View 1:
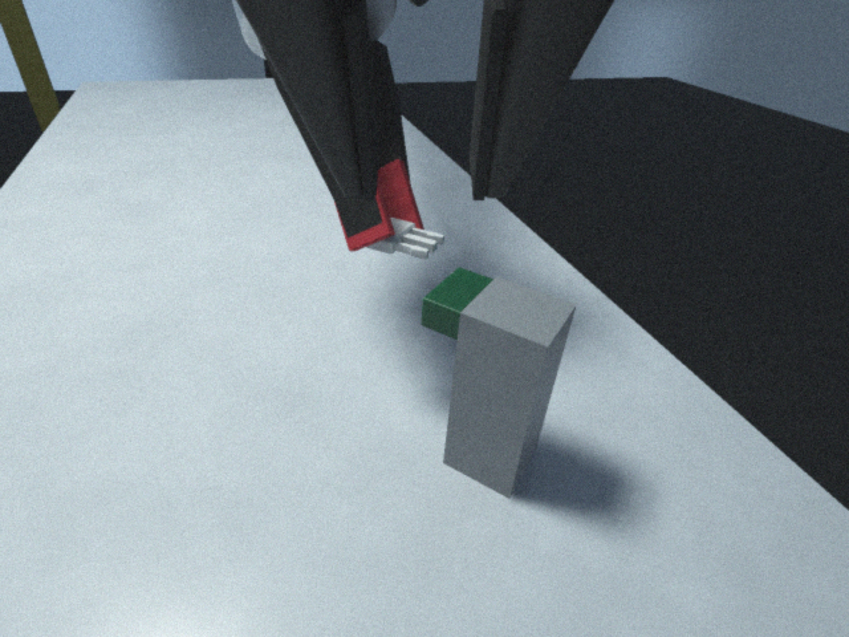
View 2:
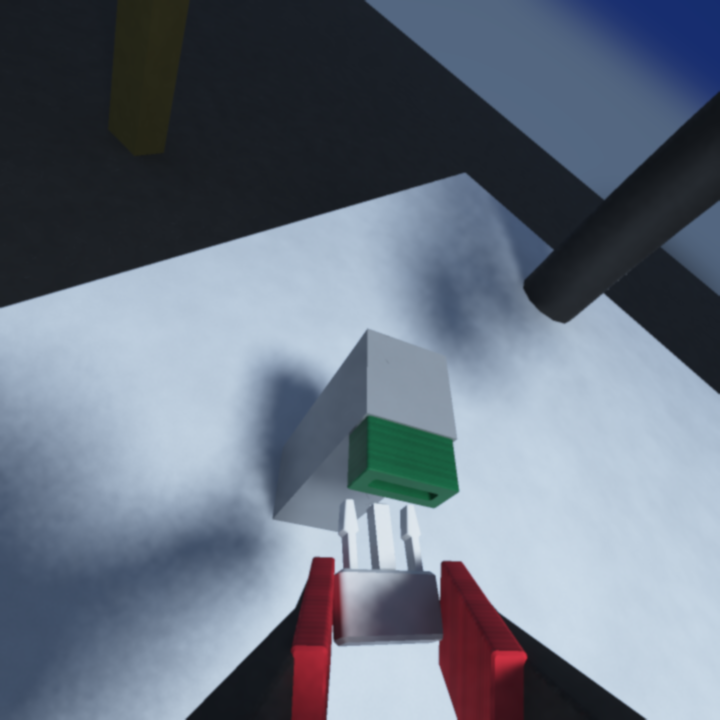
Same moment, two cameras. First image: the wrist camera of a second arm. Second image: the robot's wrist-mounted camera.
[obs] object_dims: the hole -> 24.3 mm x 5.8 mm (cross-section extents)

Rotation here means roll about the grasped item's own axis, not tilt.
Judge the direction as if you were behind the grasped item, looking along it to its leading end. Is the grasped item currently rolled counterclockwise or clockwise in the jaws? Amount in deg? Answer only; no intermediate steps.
22° clockwise
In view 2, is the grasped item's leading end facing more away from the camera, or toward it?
Away
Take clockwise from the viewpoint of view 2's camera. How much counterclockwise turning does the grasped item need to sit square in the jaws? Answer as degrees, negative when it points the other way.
22
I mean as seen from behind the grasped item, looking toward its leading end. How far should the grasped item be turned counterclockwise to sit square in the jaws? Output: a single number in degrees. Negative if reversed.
22
